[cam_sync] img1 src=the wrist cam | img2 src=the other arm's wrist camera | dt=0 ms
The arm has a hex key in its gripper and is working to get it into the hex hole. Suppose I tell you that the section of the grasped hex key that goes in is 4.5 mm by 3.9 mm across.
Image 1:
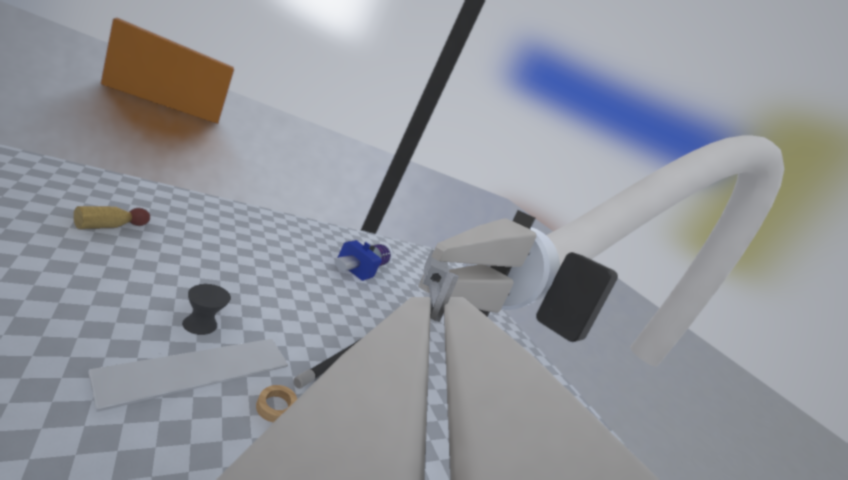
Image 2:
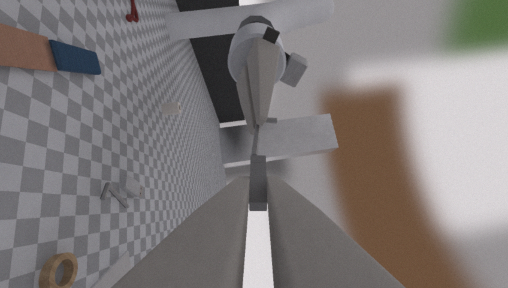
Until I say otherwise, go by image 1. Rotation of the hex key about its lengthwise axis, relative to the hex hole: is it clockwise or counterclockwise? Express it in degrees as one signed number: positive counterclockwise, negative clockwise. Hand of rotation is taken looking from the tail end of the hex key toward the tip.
2
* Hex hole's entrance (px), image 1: [435, 278]
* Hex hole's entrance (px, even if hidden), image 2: [258, 159]
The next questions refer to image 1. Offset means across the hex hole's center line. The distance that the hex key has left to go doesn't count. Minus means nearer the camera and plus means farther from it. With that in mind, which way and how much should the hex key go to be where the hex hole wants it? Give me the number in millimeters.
-2.4 mm
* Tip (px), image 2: [254, 155]
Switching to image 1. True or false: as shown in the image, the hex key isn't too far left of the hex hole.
False
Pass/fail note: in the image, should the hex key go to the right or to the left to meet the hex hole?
To the right
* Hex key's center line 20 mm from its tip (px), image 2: [256, 136]
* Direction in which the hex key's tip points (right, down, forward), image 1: [-0.02, -0.09, 1.00]
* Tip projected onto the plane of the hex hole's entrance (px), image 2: [254, 159]
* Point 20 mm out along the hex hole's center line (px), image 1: [436, 291]
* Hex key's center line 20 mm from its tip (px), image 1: [435, 296]
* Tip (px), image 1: [434, 285]
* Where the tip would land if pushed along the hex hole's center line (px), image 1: [434, 283]
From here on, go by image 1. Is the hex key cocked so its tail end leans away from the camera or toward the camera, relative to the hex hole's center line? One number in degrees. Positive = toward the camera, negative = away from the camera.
4
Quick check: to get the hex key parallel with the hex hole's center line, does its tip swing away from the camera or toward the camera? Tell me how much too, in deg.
Toward, 4°
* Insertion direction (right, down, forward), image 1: [0.01, -0.17, 0.99]
